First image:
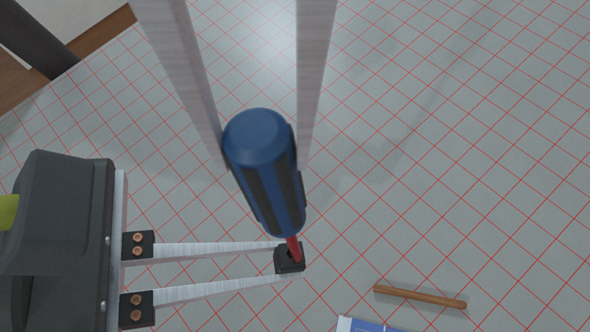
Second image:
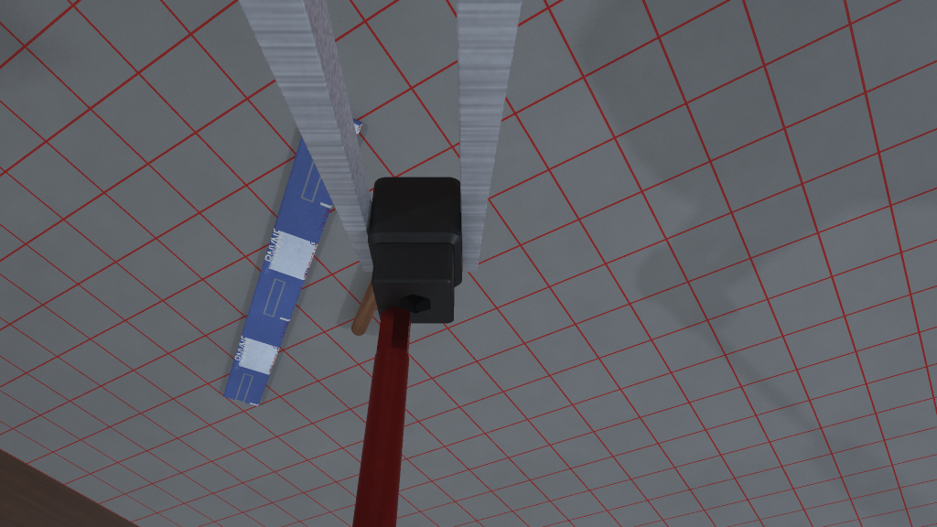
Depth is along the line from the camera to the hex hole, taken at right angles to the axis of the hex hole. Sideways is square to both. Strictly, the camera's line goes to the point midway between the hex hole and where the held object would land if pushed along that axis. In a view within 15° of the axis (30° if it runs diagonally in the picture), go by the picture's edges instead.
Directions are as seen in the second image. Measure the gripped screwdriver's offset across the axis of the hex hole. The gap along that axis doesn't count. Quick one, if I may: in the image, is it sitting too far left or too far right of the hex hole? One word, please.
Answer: left

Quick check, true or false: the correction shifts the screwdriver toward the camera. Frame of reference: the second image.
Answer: True

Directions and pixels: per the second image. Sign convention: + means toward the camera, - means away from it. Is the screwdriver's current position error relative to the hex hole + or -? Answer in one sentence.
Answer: The error is -.

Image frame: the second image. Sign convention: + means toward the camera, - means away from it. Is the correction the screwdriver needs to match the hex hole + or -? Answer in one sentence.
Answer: The correction is +.

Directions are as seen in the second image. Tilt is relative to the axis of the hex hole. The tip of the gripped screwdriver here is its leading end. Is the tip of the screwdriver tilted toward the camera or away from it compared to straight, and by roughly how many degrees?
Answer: Away from the camera, 13°

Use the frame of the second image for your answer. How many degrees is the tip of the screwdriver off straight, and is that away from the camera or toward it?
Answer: 13°, away from the camera

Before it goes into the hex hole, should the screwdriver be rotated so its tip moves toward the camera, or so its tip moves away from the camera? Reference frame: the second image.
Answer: It should be rotated so its tip moves toward the camera.
